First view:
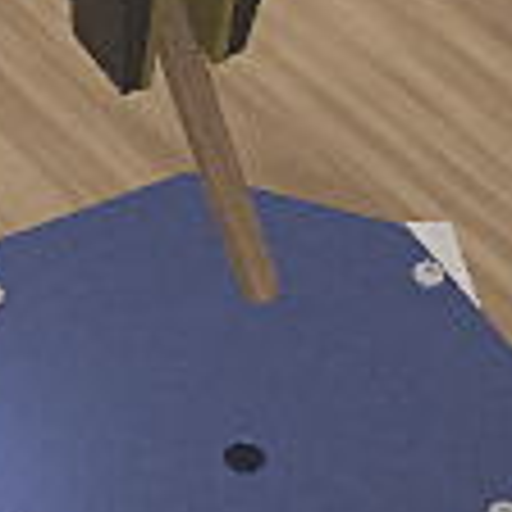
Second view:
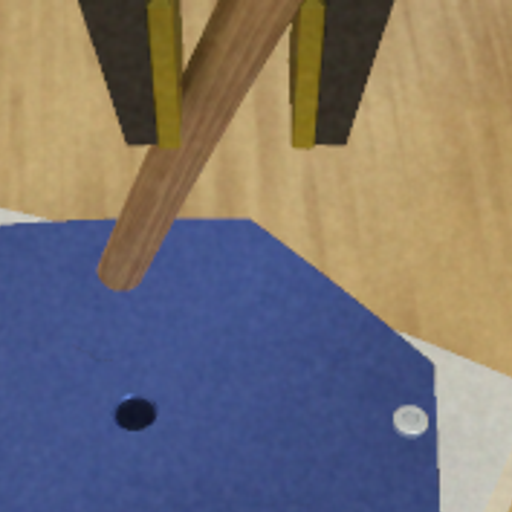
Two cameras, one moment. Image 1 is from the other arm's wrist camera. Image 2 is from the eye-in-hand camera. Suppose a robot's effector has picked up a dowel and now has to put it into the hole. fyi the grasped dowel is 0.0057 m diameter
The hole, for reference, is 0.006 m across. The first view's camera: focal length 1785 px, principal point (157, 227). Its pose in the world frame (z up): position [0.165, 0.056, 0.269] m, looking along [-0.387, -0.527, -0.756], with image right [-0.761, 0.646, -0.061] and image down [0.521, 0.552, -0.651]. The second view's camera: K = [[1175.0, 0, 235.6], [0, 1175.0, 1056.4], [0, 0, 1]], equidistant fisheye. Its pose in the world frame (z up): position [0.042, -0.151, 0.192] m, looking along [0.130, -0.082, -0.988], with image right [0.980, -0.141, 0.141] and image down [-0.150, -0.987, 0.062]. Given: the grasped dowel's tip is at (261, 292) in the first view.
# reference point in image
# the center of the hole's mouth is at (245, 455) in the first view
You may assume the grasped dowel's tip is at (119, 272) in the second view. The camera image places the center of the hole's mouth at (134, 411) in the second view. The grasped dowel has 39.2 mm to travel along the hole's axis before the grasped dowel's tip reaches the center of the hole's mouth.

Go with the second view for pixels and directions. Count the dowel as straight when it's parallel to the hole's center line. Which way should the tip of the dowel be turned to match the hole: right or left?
Right

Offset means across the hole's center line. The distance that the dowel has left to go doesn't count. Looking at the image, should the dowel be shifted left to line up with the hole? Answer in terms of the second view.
Yes

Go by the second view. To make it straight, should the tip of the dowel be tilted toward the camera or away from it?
The tip should be tilted 18° toward the camera.

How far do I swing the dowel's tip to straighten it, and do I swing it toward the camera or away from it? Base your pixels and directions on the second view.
18°, toward the camera

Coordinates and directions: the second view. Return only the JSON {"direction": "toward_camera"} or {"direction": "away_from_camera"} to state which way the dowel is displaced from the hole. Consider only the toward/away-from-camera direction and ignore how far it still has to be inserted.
{"direction": "toward_camera"}

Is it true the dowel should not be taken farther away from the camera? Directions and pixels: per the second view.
No
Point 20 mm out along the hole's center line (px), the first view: (261, 381)
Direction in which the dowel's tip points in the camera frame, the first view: [0.27, 0.71, 0.65]
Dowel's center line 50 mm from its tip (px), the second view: (220, 73)
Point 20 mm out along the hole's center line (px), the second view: (123, 339)
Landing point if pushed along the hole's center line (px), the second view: (142, 426)
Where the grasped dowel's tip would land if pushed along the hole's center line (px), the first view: (228, 446)
